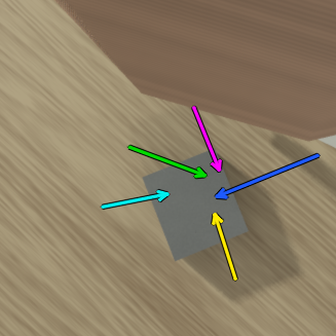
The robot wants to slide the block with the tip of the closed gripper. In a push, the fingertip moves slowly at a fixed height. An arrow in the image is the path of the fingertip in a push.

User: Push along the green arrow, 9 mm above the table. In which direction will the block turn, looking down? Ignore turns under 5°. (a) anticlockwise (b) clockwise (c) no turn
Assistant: b
